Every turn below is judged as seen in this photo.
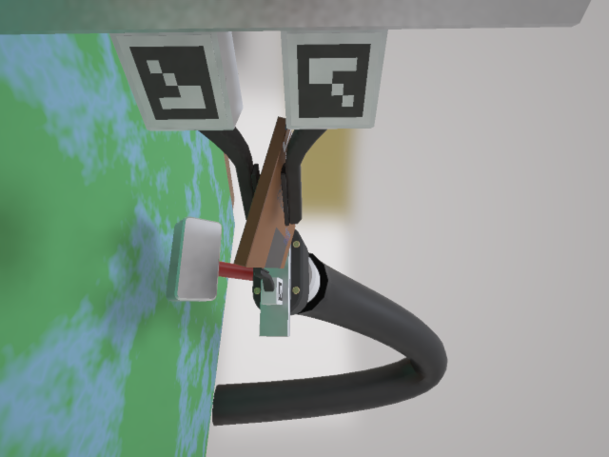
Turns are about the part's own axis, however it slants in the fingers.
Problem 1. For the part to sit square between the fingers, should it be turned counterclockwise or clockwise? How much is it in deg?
Counterclockwise, 15.6 degrees
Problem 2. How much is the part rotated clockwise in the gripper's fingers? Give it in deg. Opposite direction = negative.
15.6
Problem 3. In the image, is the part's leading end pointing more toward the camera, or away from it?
Away
